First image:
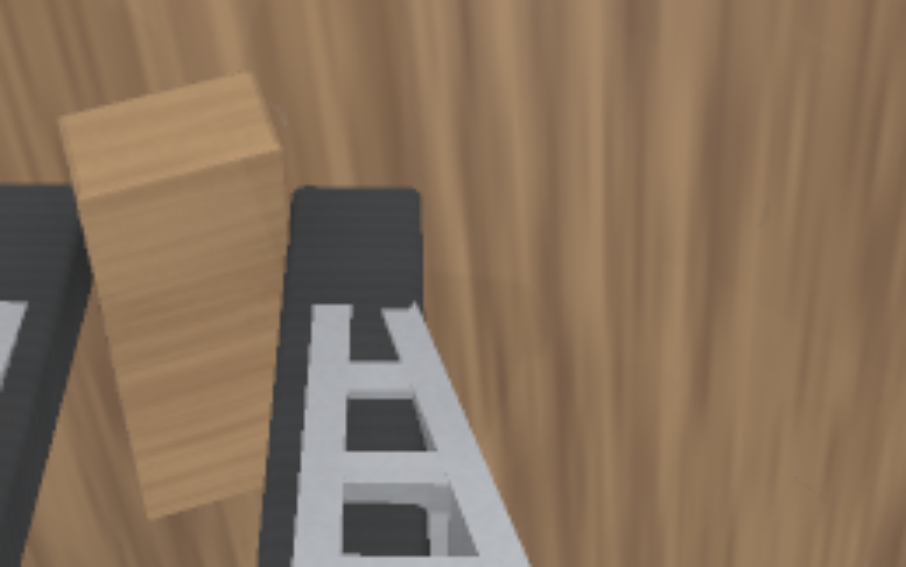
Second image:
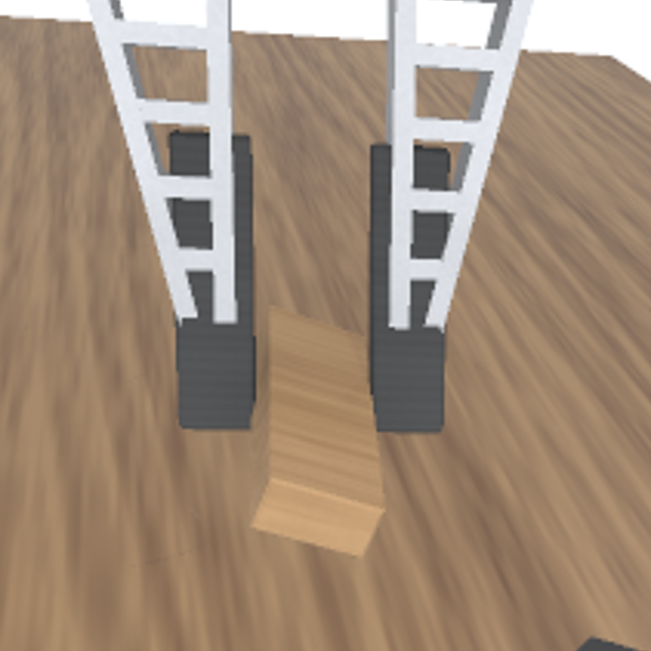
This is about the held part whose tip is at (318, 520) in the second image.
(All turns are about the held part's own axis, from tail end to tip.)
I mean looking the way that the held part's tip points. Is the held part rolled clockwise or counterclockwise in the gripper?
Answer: Counterclockwise
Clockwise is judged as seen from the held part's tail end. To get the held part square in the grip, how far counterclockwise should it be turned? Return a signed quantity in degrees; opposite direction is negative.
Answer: -19
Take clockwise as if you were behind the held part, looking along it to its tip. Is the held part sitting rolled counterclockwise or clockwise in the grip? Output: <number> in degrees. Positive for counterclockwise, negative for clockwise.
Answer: 19
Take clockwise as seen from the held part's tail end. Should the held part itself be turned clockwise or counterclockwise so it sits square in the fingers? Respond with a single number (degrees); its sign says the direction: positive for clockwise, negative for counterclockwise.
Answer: 19
